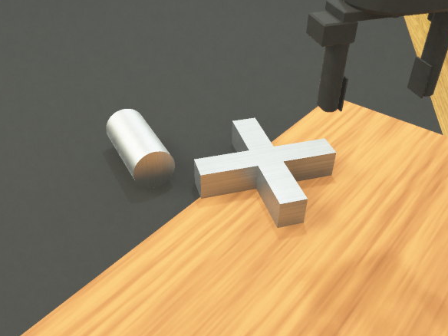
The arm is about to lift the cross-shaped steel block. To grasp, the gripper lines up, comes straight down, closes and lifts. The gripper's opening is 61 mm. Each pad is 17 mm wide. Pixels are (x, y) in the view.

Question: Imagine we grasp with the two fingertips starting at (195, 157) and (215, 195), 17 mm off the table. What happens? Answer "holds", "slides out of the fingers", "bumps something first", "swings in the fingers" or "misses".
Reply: swings in the fingers
